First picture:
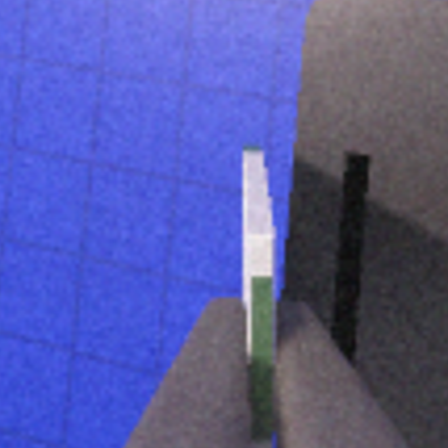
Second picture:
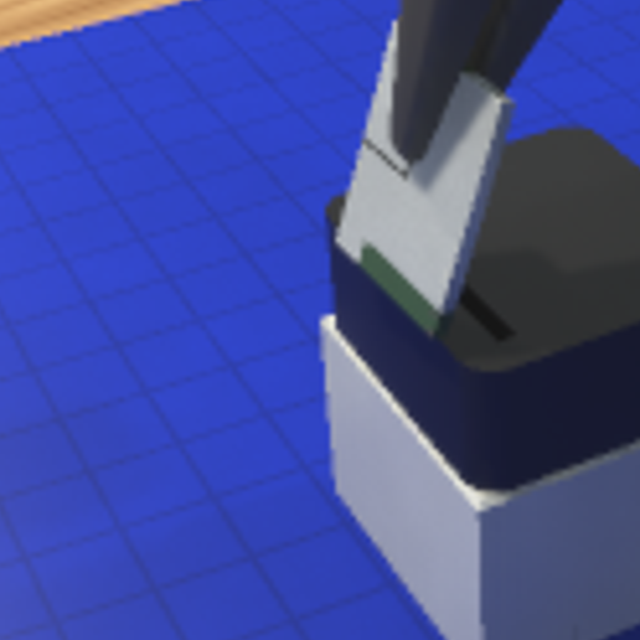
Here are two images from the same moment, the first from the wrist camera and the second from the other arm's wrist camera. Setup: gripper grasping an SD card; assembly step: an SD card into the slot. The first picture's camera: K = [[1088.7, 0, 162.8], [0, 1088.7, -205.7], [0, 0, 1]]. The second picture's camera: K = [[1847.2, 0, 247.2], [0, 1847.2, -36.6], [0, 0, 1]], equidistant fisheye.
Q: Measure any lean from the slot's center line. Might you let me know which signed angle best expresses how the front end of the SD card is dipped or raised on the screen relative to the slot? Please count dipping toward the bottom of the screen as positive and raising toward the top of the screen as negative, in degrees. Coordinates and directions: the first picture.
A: -3.5°
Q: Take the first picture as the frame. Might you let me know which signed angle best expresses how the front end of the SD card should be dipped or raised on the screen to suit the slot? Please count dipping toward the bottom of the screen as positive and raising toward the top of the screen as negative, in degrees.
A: +3.5°
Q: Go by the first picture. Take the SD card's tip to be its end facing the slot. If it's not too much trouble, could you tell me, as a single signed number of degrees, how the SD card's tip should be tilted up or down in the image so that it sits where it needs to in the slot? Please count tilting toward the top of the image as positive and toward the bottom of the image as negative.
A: -3.5°
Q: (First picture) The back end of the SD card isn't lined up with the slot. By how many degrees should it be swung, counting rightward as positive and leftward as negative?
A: -18.1°
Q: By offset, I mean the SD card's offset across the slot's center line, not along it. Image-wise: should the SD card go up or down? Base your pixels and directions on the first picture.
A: Down
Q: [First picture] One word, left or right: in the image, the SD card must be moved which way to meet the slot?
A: right
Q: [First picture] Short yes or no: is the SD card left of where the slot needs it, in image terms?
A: Yes
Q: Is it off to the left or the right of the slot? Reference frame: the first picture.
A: left
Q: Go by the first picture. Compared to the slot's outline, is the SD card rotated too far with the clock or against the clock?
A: against
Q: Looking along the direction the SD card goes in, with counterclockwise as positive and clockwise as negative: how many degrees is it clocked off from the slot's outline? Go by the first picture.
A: 5.1°
